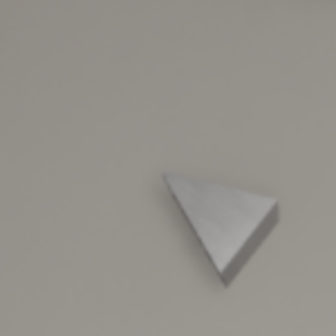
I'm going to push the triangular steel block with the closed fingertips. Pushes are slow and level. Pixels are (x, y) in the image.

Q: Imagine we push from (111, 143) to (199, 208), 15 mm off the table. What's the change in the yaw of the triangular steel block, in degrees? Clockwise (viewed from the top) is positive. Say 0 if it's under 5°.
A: 0
